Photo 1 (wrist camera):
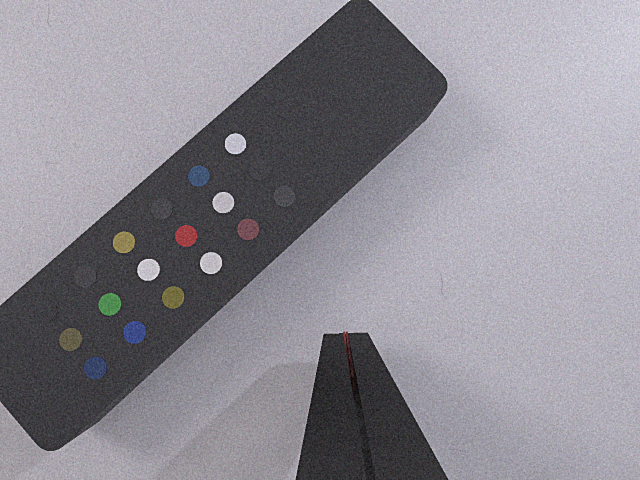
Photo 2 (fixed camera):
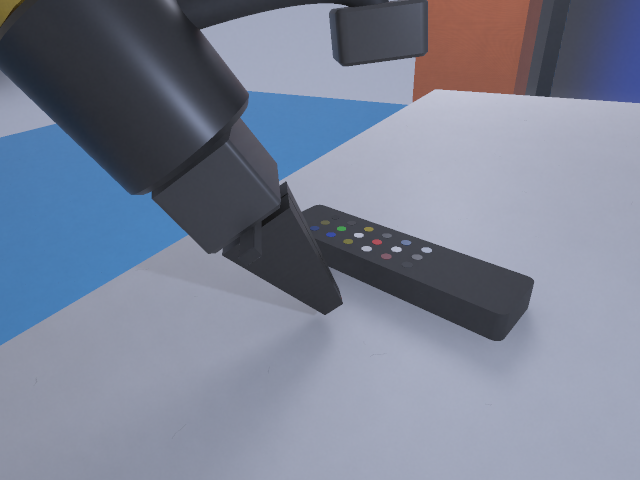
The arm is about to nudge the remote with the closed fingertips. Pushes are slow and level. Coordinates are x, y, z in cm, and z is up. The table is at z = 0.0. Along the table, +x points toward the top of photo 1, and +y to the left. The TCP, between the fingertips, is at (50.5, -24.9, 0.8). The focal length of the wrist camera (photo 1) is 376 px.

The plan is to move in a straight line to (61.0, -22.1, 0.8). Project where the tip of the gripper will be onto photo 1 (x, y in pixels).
(267, 54)

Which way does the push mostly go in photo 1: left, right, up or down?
up

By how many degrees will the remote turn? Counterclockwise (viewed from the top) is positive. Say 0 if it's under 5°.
34

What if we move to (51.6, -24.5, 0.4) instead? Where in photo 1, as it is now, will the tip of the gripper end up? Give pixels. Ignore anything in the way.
(333, 313)

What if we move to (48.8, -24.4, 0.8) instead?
(331, 396)
